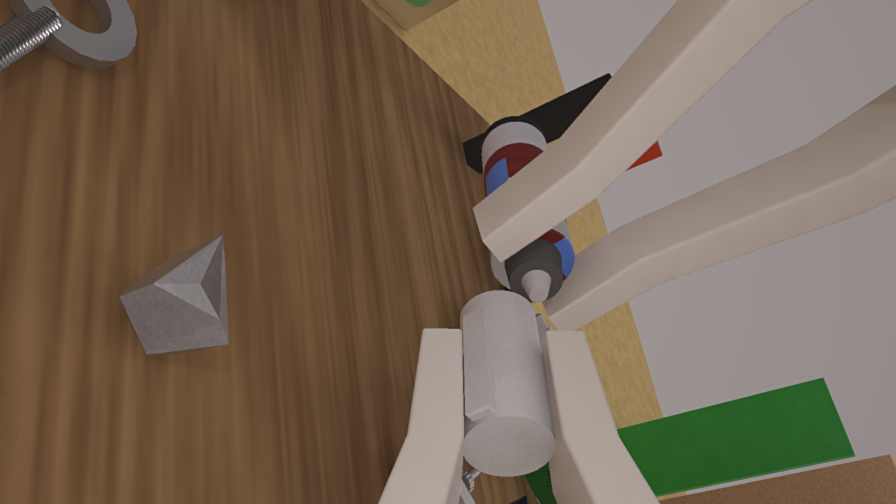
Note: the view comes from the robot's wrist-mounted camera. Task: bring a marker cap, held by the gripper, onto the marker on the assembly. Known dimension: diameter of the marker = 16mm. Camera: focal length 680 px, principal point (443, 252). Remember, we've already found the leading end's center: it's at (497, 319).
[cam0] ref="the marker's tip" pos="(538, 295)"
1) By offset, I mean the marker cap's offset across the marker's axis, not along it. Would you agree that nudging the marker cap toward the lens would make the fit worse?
Yes
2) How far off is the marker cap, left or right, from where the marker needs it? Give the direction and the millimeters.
11 mm left
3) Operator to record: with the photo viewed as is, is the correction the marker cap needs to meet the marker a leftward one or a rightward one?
Rightward
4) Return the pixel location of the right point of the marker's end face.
(547, 294)
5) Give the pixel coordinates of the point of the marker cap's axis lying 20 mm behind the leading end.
(502, 377)
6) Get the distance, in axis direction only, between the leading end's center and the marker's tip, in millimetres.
9
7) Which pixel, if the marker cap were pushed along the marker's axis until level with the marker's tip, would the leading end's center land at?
(495, 295)
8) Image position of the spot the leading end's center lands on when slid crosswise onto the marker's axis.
(542, 319)
